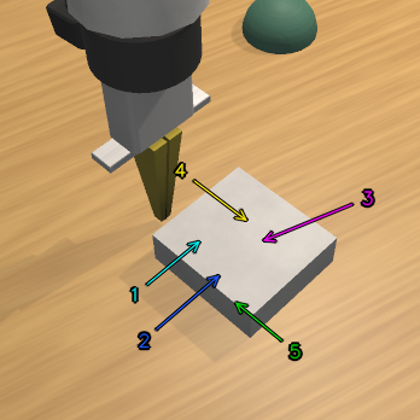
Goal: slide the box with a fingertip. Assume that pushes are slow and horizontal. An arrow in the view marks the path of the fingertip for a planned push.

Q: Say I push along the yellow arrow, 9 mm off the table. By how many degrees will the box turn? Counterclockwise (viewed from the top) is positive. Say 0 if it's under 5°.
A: -13
